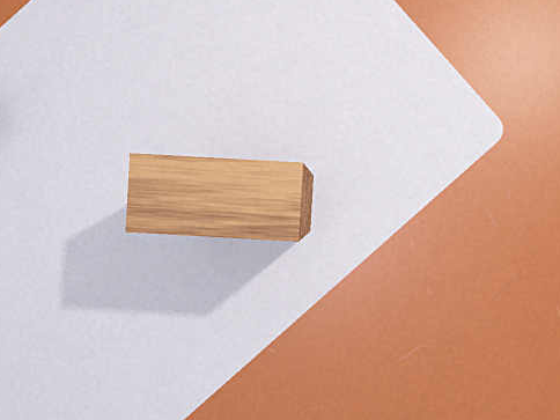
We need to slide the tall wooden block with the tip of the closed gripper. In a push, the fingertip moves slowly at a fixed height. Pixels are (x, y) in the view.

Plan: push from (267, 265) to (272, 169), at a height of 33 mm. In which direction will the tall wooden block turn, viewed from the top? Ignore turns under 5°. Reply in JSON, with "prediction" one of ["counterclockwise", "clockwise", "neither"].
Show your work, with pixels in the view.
In the view, it goes mostly up.
The center of mass is at (235, 198). Projected to the push's height, it's at (240, 199).
The push's line passes right of the center of mass.
Pushing up, right of the center of mass, turns it counterclockwise.
Answer: {"prediction": "counterclockwise"}
